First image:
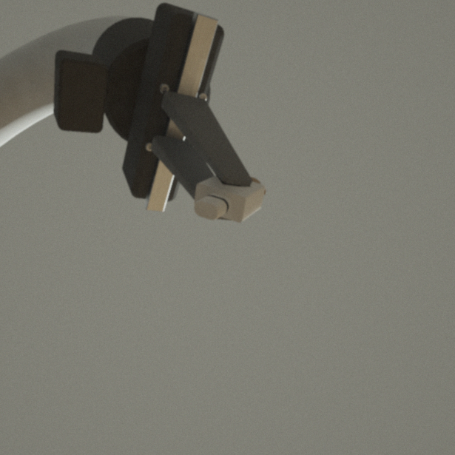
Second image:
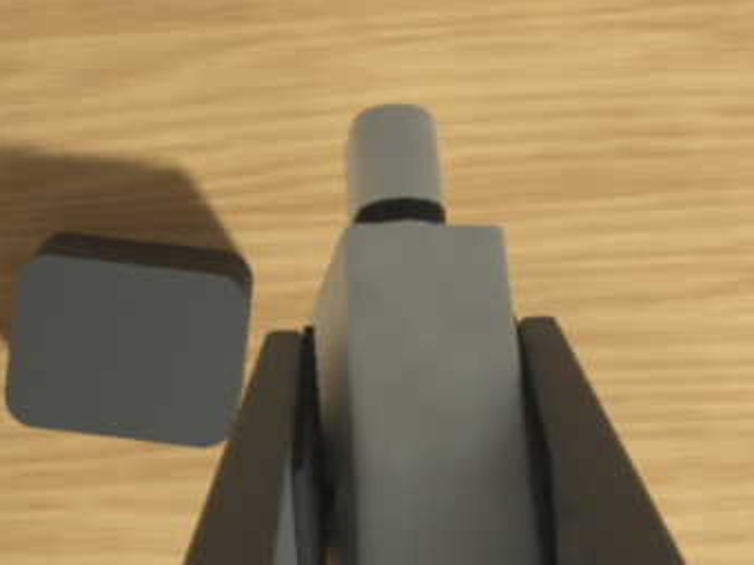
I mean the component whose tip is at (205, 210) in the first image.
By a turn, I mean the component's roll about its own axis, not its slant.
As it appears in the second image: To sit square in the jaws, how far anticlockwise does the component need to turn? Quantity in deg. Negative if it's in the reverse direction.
11
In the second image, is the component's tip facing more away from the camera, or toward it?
Away
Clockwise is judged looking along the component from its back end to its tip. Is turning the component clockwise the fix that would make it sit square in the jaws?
No
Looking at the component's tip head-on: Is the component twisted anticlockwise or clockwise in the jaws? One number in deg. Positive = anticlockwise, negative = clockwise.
11
